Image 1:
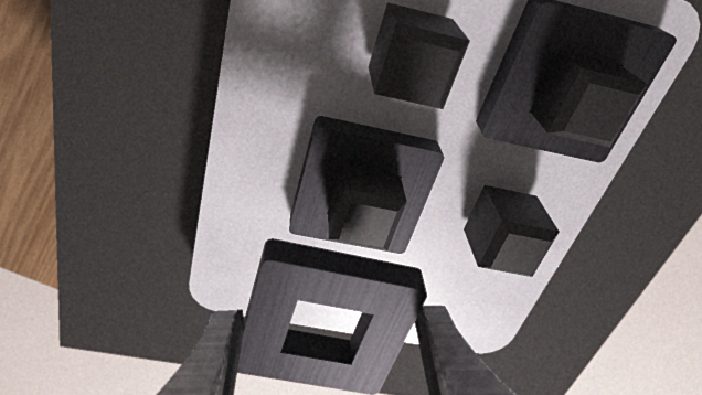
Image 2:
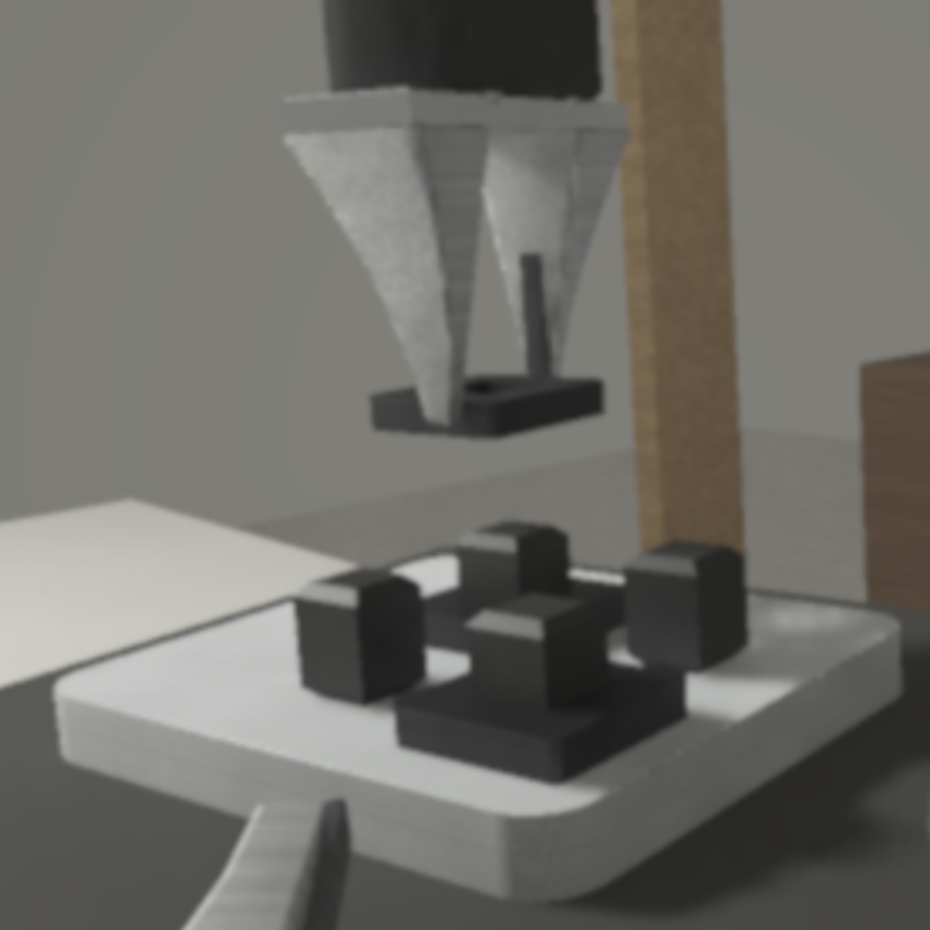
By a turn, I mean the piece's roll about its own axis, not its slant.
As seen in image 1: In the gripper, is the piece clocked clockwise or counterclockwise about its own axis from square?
Clockwise
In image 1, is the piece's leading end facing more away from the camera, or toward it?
Away
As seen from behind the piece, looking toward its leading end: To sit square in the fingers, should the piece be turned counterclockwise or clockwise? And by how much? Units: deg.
17 degrees counterclockwise
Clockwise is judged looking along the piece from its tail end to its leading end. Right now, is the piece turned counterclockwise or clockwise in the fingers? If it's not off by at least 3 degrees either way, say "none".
Clockwise
